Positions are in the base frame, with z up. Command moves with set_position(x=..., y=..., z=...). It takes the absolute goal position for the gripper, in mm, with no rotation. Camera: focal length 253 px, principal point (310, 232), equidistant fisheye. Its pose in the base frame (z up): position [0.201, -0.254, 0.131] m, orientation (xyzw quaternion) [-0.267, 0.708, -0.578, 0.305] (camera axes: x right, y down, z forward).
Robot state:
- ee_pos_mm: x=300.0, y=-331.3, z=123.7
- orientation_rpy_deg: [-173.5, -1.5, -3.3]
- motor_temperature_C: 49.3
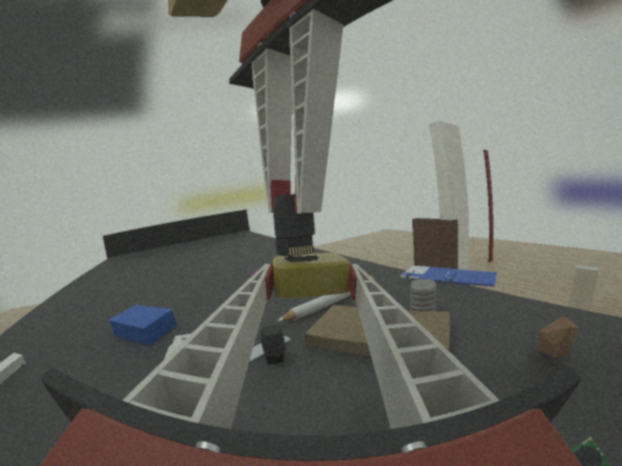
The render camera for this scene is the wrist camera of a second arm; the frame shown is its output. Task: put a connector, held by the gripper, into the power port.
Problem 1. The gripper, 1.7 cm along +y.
set_position(x=300.0, y=-314.3, z=123.7)
